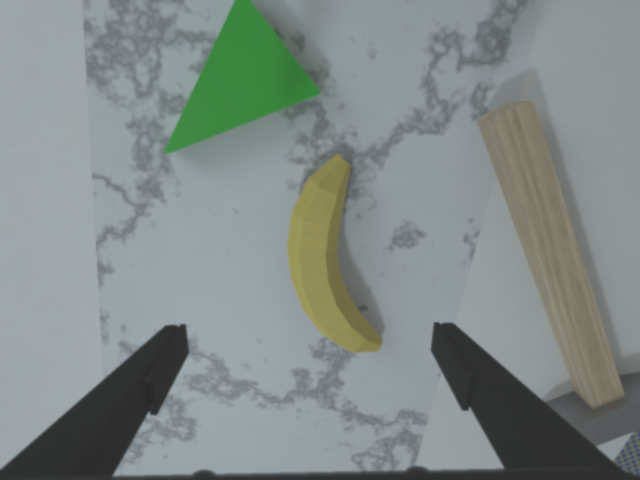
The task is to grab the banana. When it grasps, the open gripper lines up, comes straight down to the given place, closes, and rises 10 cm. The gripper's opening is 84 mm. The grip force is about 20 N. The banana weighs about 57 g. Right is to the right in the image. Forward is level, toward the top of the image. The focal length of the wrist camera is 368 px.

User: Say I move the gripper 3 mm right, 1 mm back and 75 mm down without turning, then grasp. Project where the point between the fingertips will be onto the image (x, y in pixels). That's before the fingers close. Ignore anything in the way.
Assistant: [317, 260]

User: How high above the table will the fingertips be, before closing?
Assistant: 33 mm

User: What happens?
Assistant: The fingers miss it, and close on air.
